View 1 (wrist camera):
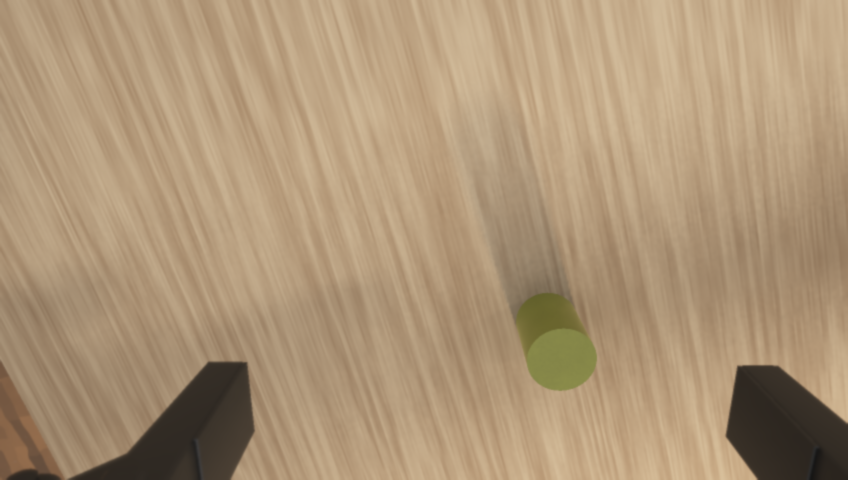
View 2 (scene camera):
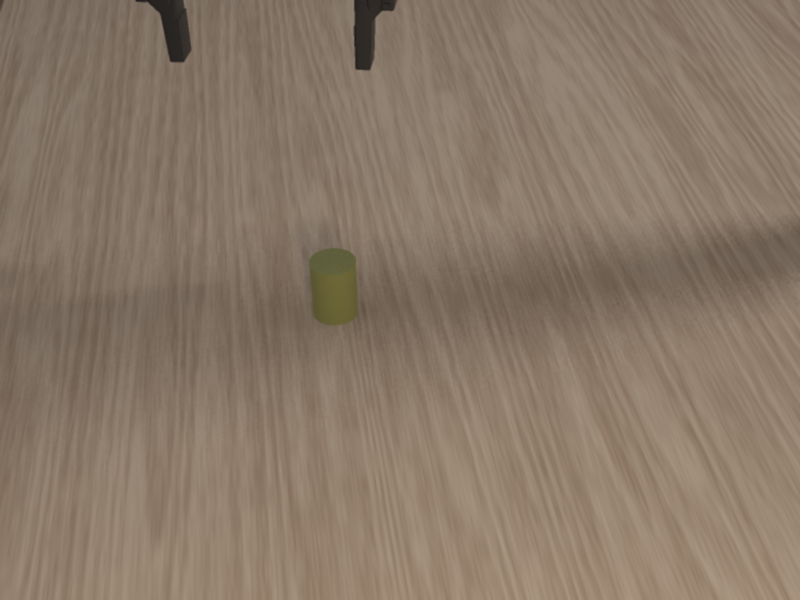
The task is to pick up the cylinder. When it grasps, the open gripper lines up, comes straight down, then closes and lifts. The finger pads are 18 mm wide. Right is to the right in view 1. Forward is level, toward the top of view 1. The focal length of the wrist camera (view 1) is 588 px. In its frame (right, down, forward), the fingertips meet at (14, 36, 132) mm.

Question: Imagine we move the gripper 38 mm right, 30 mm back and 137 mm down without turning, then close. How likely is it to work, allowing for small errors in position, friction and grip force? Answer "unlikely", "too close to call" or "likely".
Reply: unlikely
